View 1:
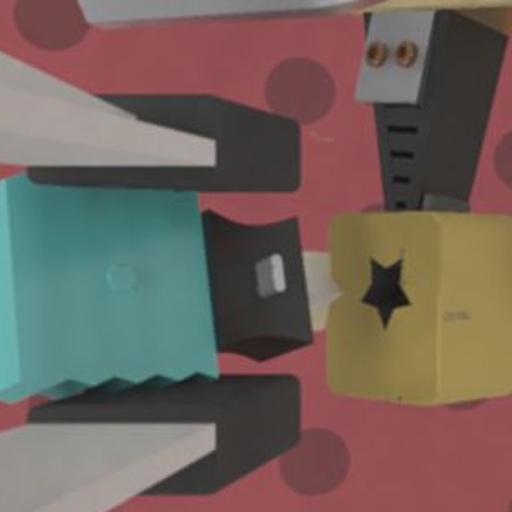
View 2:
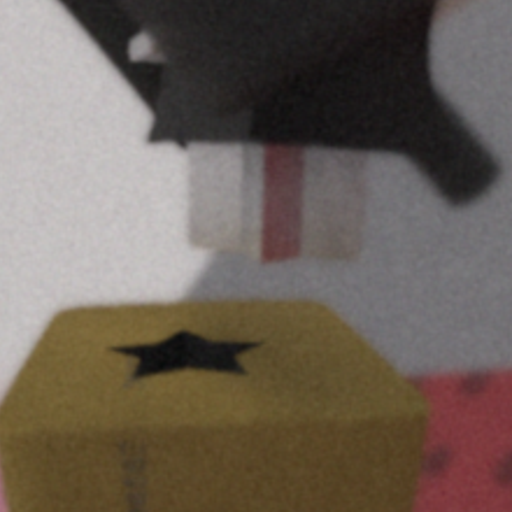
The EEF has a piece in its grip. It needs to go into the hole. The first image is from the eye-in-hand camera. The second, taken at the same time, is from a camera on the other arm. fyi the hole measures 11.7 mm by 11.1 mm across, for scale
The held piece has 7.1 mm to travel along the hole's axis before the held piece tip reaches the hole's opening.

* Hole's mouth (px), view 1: (385, 290)
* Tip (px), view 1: (320, 290)
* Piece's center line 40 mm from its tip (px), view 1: (32, 287)
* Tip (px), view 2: (276, 249)
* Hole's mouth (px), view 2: (186, 352)
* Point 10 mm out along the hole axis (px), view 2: (184, 206)
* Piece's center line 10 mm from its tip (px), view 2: (282, 99)
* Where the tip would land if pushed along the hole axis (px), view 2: (273, 350)
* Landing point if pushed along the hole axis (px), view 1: (359, 289)

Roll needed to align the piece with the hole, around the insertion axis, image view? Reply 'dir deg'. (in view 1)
cw 16

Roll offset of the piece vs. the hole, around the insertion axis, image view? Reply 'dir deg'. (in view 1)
ccw 16

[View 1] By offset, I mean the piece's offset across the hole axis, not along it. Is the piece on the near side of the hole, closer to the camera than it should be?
No

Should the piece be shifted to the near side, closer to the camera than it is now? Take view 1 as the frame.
Yes

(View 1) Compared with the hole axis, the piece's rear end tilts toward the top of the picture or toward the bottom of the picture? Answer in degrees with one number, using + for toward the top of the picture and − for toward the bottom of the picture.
+2

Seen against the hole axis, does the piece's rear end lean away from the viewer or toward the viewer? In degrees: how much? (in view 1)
Away, 1°

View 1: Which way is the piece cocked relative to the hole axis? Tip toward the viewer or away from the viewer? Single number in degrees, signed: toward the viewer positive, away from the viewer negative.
+1

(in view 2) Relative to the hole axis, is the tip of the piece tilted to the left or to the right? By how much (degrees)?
Left, 1°
